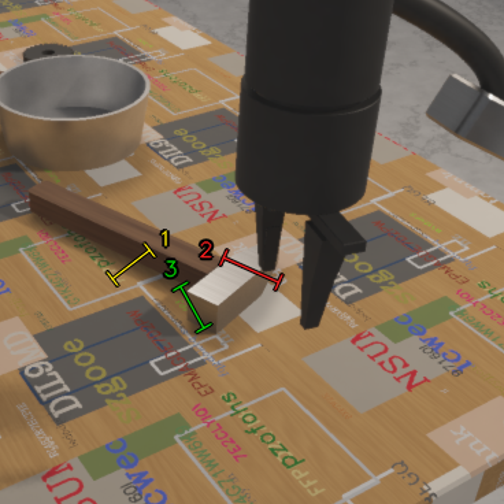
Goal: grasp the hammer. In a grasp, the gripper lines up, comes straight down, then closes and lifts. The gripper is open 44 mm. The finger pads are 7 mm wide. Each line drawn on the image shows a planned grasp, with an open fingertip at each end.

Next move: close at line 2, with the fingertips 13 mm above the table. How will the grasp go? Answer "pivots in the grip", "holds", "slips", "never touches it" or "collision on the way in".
holds
